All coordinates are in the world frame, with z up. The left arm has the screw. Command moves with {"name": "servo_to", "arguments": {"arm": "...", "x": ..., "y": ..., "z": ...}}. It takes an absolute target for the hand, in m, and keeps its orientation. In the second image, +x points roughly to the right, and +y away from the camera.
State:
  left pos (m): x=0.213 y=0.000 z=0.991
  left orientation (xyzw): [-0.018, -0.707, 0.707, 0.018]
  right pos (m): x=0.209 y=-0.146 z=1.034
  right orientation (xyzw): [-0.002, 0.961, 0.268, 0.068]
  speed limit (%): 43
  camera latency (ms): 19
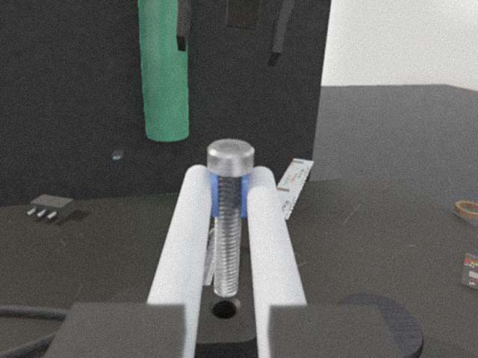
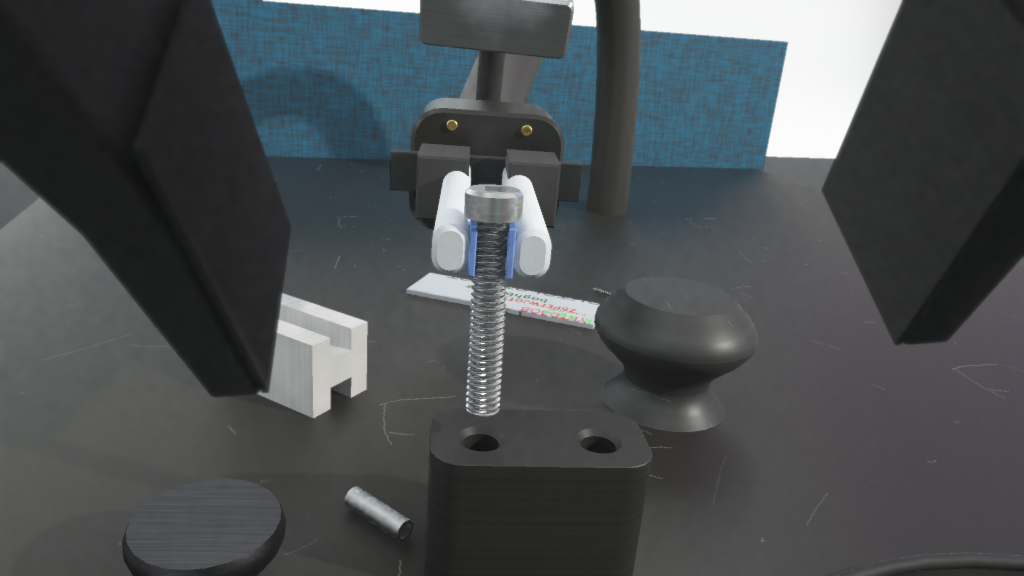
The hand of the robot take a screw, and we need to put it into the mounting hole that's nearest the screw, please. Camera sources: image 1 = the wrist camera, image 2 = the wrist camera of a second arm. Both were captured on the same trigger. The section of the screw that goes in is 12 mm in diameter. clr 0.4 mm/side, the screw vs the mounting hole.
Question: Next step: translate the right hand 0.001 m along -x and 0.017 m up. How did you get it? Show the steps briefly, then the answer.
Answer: Now at x=0.209 y=-0.146 z=1.034
Move by x=-0.001 y=0.000 z=0.017
x: 0.209 - 0.001 = 0.208
y: -0.146 + 0.000 = -0.146
z: 1.034 + 0.017 = 1.051
Answer: {"name": "servo_to", "arguments": {"arm": "right", "x": 0.208, "y": -0.146, "z": 1.051}}

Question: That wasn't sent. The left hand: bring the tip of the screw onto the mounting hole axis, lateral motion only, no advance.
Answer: {"name": "servo_to", "arguments": {"arm": "left", "x": 0.213, "y": 0.000, "z": 0.991}}
